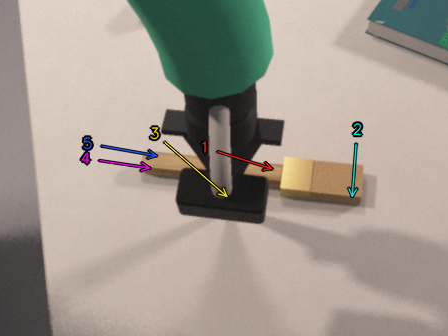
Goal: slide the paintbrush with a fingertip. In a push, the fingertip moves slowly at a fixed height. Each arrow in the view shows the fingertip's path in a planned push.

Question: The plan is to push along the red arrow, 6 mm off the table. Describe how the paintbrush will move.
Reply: It slides along with almost no turn.
